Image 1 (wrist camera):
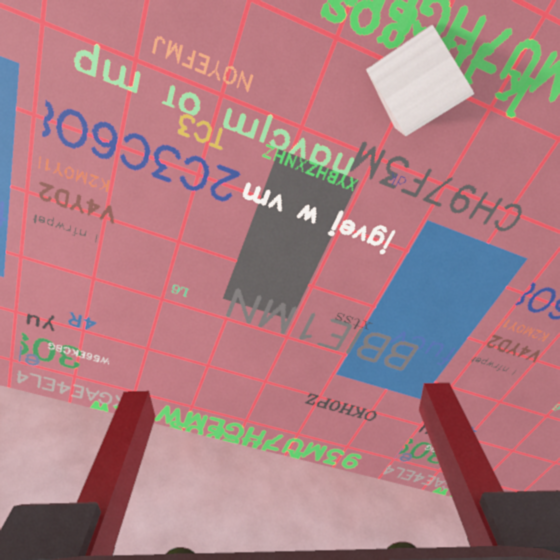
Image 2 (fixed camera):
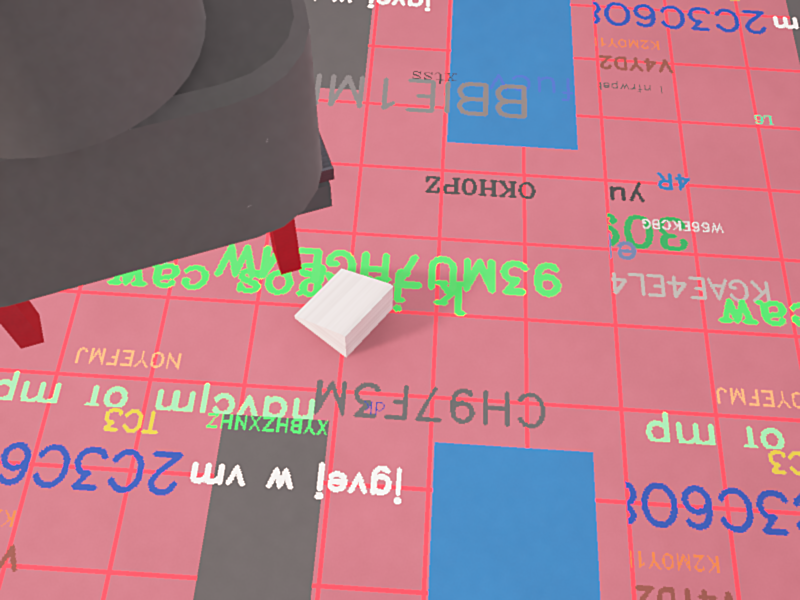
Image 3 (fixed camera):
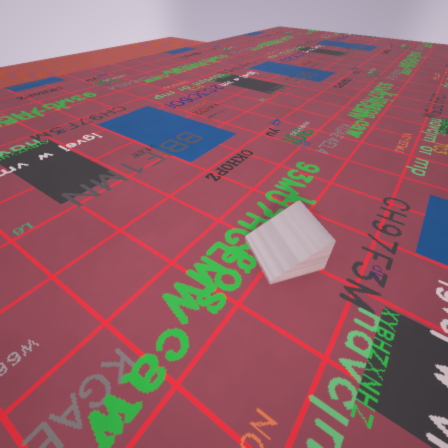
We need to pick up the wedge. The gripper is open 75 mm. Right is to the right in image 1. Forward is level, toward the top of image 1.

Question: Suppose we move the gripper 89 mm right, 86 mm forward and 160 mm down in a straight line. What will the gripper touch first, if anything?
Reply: Nothing
